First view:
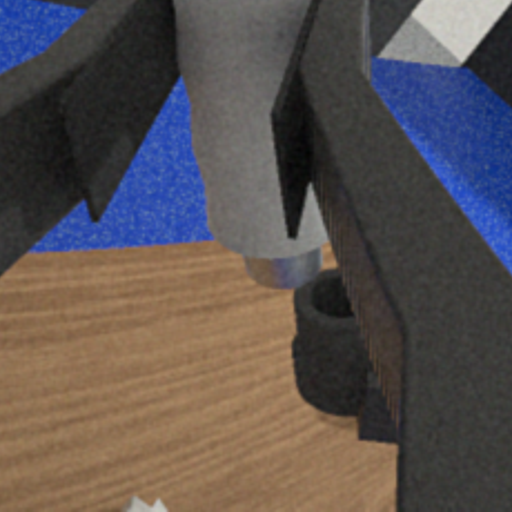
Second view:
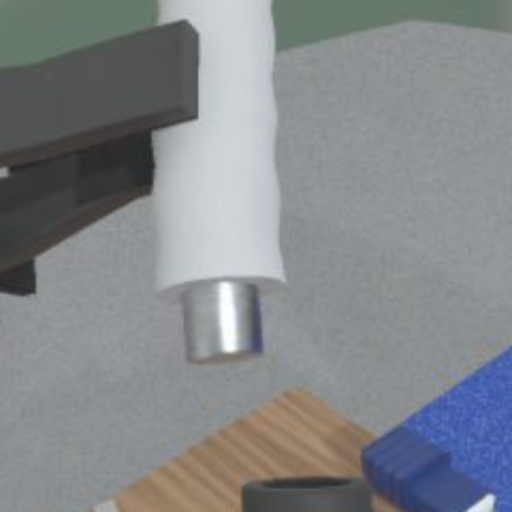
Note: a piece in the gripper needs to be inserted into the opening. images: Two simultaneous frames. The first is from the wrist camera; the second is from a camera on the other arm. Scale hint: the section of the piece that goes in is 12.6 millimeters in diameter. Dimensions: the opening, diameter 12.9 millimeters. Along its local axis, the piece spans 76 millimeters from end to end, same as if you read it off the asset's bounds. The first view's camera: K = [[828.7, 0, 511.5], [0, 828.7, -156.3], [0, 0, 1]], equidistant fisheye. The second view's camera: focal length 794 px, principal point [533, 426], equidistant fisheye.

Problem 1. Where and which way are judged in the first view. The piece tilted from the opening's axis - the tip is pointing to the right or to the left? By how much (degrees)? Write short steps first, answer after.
Tip at [284, 264]
30 mm back along its center line: [260, 108]
If it were straight, that would be at [270, 98]
The difference has a component of 9.3 px to the left
At about 6.91 px/mm, that's 9.3 / 6.91 = 1.3 mm
Its tail end leans asin(1.3 / 30) = 2° that way, so its tip points to the right
Answer: right, 2°
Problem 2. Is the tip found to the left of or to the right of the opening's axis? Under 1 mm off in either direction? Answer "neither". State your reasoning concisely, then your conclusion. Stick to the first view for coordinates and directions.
Tip at [284, 264], opening at [343, 295]
Gap along the axis ≈ 18.4 mm
Pushed straight in, it lands at [294, 347]
Its miss has a component of 54.8 px to the left
Scale that way ≈ 5.63 px/mm
Offset = 54.8 / 5.63 = 9.7 mm
Answer: left
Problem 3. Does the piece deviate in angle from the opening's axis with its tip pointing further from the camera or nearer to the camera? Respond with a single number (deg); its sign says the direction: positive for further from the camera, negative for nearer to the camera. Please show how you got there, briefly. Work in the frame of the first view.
If it were straight, the piece would be seen about 54° from end-on
It's seen about 48° from end-on
Its tail end leans 54 - 48 = 6° nearer to the camera, so its tip points further from the camera
Answer: 6
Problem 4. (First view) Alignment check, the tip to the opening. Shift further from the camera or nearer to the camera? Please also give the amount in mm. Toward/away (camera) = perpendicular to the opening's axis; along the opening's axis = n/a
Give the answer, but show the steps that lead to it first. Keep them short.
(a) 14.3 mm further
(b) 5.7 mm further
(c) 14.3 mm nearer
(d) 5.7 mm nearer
The first view: tip at [284, 264], opening at [343, 295]
The second view: tip at [225, 358], opening at [306, 483]
Let g be the gap along the axis, d the offset away from the first view's camera, and s the offset to the right in the first view
s ≈ -9.7 mm
In the first view it looks 5.3 mm out along the axis: 0.78 g + 0.62 d + 0.02 s = 5.3
In the second view it looks -12.5 mm across the axis (right is positive): 0.99 d - 0.17 s = -12.5
Solving: g = 18.4 mm, d = -14.3 mm
Answer: a
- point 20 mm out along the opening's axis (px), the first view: [338, 207]
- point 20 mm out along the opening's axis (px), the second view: [303, 342]
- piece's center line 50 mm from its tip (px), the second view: [213, 67]
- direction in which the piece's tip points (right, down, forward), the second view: [0.11, 0.99, 0.01]
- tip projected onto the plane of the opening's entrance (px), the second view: [228, 476]
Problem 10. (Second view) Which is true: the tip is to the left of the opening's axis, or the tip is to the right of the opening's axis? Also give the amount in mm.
left, 11.9 mm
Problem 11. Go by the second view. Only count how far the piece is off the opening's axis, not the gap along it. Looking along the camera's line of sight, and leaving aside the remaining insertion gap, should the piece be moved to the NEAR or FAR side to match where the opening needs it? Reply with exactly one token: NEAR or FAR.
NEAR
